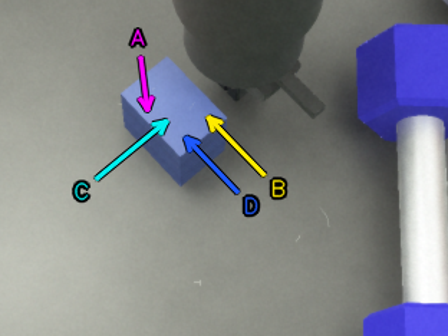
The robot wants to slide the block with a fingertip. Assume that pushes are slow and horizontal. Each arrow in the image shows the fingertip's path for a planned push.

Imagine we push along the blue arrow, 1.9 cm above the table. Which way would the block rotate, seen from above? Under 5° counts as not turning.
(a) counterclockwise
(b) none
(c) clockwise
b
